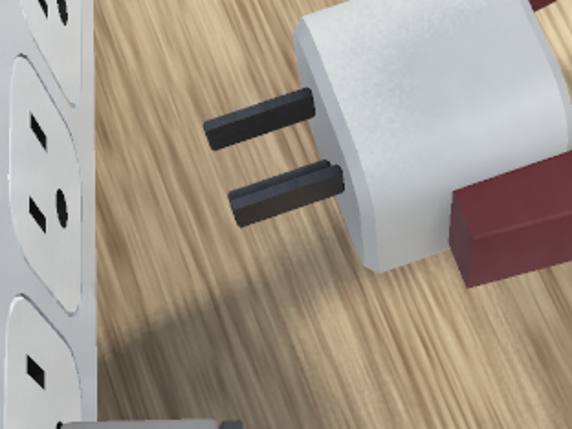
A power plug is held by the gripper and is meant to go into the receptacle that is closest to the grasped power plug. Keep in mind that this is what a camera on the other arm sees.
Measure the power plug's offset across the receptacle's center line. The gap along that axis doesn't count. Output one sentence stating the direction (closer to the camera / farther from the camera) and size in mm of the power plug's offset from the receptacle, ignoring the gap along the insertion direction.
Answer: The power plug is 5.3 mm farther from the camera.
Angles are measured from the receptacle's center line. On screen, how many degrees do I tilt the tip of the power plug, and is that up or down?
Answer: 13°, up
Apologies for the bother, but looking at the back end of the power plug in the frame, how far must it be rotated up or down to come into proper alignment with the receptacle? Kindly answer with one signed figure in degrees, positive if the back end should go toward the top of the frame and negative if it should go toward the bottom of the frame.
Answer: -13°
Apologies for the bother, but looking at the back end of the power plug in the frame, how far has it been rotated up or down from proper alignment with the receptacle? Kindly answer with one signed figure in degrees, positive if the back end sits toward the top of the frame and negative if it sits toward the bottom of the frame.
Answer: +13°
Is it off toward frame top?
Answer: No
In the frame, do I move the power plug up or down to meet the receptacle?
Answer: up
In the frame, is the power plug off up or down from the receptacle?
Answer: down
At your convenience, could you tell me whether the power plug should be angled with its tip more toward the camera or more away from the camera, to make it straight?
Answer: Away
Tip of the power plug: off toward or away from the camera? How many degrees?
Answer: Toward, 7°
